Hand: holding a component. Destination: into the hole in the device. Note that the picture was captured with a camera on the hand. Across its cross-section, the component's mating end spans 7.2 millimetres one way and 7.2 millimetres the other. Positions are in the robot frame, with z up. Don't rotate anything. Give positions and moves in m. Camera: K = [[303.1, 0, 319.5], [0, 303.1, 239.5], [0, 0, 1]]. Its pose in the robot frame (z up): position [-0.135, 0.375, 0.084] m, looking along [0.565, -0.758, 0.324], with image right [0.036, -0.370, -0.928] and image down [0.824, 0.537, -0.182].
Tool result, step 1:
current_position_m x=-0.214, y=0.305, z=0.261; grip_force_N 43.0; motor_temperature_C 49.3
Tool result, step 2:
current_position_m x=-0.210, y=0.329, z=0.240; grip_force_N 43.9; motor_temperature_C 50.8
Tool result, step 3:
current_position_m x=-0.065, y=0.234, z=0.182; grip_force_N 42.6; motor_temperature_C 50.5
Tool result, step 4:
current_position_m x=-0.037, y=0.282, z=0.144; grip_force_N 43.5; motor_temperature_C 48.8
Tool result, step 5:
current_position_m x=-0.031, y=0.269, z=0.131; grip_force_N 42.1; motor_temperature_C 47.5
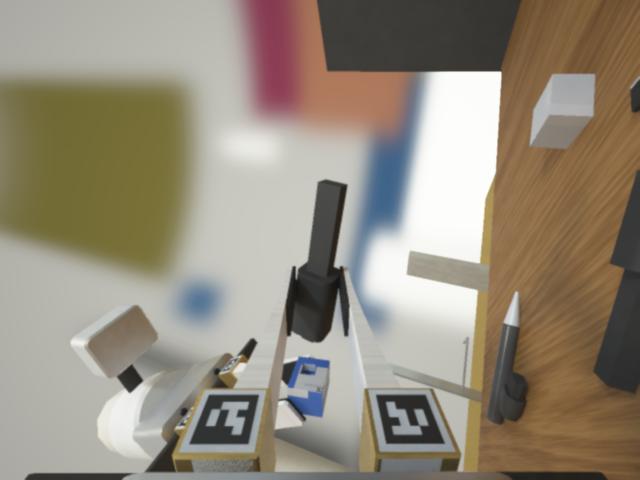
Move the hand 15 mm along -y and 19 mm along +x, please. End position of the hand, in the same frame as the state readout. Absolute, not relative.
x=-0.012, y=0.254, z=0.131
